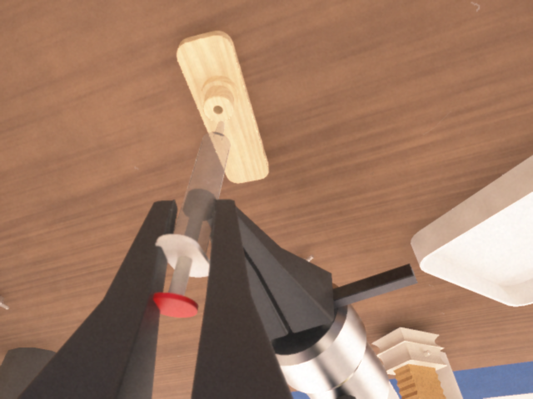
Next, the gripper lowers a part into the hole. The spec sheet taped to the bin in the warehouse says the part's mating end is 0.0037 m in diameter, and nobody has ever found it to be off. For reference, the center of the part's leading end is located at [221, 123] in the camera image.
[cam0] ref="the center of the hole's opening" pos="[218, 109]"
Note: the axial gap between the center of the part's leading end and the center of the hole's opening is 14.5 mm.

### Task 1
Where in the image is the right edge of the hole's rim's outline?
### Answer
[223, 110]
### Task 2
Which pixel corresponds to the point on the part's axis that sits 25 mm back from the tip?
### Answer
[210, 166]
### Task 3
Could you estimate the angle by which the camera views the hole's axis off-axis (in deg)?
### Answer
32°
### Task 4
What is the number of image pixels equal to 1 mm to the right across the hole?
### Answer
2.2
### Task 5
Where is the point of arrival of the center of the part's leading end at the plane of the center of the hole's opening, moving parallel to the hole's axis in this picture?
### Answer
[223, 105]
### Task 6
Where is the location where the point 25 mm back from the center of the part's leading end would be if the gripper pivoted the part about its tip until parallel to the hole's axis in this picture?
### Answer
[217, 162]
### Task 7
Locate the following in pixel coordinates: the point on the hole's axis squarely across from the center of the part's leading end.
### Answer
[215, 128]
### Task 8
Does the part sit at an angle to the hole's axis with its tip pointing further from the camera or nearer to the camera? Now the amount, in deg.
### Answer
Nearer, 6°
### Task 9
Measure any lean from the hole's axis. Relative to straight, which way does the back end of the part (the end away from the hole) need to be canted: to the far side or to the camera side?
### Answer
Camera side
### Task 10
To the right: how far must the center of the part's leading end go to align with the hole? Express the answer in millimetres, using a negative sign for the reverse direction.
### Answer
-2.1
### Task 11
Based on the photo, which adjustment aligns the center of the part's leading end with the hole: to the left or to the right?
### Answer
Left
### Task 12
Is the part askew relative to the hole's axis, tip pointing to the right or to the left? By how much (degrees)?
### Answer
Right, 6°
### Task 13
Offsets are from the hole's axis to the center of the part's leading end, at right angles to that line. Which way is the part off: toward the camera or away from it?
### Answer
Toward the camera, 2.7 mm.
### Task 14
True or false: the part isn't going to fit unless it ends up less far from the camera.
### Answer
False
